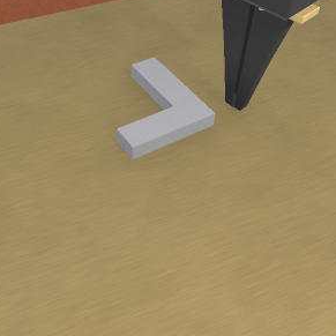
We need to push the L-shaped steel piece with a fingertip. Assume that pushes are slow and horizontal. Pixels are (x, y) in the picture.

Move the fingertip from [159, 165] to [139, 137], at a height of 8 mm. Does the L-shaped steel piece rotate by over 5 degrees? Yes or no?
Yes
